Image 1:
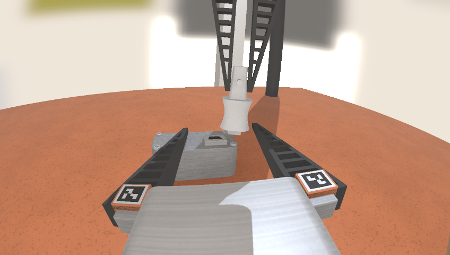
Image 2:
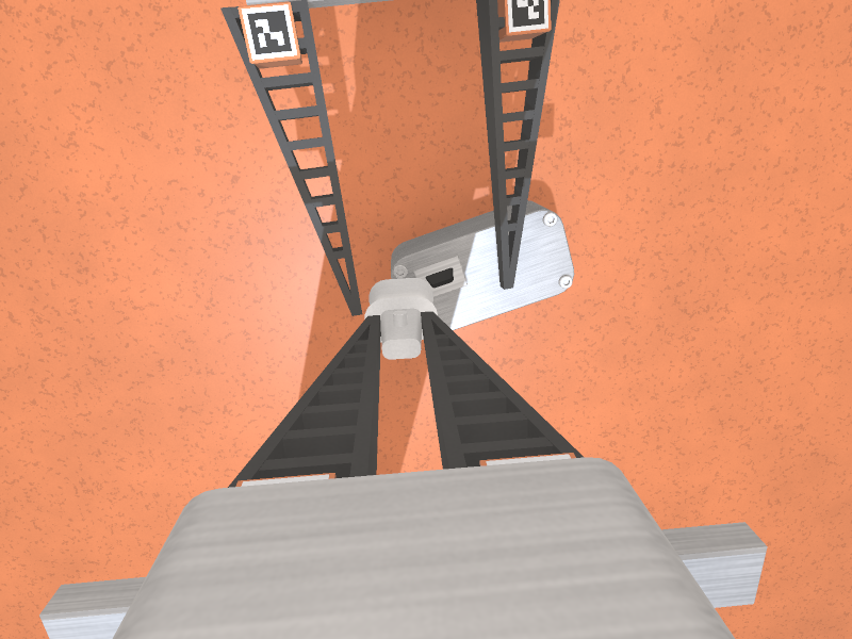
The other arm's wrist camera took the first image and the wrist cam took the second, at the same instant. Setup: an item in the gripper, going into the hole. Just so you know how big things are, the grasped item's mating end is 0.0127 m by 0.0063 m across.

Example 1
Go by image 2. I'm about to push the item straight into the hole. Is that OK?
No. Twist the item 16 degrees anticlockwise, as seen from its rear end. Move the item 18.6 mm to the right and 2.6 mm nearer to the camera. Then slide it straight in.
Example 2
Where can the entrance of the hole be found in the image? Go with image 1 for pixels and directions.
[214, 137]
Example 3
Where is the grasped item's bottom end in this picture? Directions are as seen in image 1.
[234, 133]
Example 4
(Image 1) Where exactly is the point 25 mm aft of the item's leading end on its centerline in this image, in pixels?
[236, 108]
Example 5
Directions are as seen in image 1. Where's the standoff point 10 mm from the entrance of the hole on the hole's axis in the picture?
[215, 127]
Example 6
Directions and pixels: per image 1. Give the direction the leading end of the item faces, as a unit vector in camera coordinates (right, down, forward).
[-0.08, 0.92, 0.38]
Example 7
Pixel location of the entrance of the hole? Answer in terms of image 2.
[441, 278]
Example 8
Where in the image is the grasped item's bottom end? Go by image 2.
[401, 294]
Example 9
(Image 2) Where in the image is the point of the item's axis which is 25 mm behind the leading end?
[401, 312]
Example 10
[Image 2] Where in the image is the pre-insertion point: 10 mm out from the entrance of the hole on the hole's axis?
[443, 284]
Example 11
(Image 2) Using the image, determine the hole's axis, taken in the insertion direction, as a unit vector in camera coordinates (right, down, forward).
[-0.07, -0.35, 0.93]
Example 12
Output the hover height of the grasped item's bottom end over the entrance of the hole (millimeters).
3.6
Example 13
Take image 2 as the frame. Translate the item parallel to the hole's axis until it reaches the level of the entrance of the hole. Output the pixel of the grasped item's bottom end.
[401, 292]
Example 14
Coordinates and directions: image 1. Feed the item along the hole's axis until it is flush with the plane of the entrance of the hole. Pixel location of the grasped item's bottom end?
[233, 136]
